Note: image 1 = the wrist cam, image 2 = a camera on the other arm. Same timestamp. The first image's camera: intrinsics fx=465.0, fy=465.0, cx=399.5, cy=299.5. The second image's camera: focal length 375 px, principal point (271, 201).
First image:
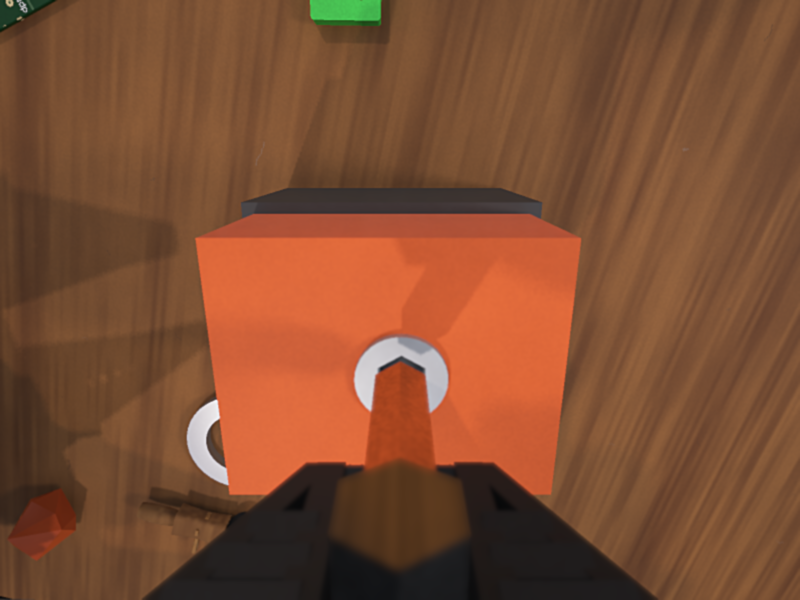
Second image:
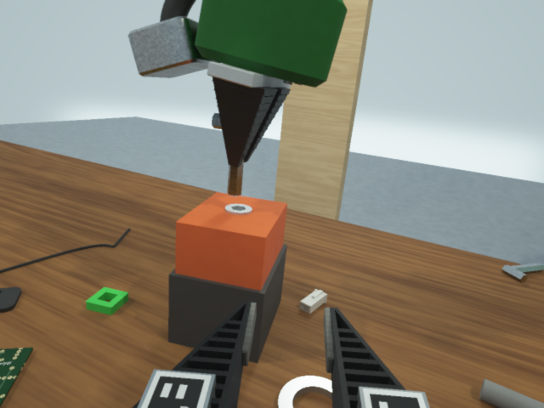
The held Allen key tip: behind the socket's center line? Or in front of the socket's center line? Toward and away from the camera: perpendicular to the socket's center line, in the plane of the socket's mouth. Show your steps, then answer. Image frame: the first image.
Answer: The first image: tip at (400, 386), socket at (401, 380)
The second image: tip at (234, 194), socket at (238, 208)
Let g be the gap along the axis, d the offset away from the first image's camera, and s the offset to the right in the first image
s ≈ -0.2 mm
In the first image it looks 0.8 mm out along the axis: 0.46 g + 0.89 d = 0.8
In the second image it looks 8.2 mm out along the axis: 0.94 g - 0.09 d + 0.32 s = 8.2
Solving: g = 8.5 mm, d = -3.5 mm
So: in front
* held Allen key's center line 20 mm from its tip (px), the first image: (400, 466)
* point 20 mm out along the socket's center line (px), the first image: (401, 447)
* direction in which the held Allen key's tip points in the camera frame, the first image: [0.00, -0.30, 0.95]
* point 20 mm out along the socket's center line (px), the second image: (240, 177)
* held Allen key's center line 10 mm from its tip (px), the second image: (235, 179)
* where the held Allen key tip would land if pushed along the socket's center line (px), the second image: (233, 207)
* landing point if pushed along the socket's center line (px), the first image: (400, 363)
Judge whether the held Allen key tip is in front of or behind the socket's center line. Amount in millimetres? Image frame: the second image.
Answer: 0.8 mm behind
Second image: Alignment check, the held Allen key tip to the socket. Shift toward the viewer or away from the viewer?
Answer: toward
